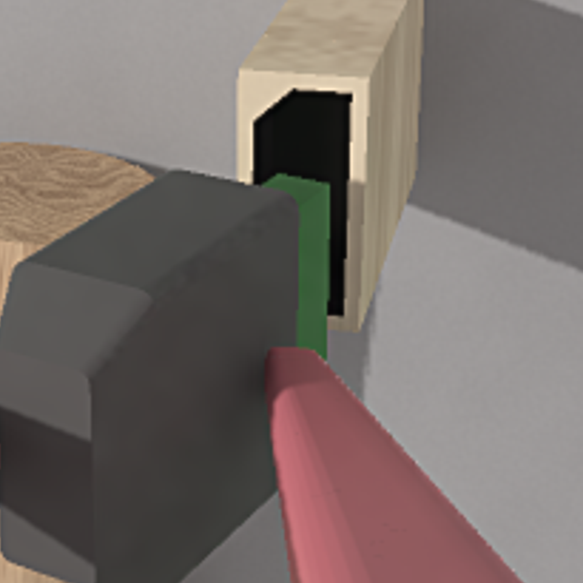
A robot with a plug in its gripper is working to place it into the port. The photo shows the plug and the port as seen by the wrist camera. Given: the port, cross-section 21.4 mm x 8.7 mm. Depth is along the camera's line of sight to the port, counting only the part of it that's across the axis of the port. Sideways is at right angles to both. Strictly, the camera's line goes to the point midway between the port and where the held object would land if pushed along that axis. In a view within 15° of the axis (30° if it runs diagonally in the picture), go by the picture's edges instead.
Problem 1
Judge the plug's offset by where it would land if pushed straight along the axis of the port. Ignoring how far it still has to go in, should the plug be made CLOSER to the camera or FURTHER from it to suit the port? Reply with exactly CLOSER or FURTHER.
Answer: CLOSER
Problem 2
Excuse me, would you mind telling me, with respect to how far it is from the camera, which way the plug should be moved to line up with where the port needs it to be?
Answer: Nearer the camera
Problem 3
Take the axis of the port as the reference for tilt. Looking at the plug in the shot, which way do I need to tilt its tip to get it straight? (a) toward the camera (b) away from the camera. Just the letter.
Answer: b
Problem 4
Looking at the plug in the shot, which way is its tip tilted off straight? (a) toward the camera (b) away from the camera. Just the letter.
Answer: a
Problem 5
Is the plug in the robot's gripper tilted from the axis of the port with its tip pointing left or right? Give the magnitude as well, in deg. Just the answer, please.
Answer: right, 16 degrees
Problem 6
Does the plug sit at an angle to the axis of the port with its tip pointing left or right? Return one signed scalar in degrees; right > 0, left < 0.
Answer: +16
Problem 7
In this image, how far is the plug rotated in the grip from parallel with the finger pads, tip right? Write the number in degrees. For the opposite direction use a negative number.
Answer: +32
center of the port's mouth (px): (299, 203)
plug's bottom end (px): (287, 283)
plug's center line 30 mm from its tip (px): (107, 421)
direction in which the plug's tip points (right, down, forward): [0.53, -0.34, 0.78]
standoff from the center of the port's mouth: 1.6 mm
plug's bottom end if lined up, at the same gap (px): (296, 209)
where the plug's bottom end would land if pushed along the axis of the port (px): (290, 277)
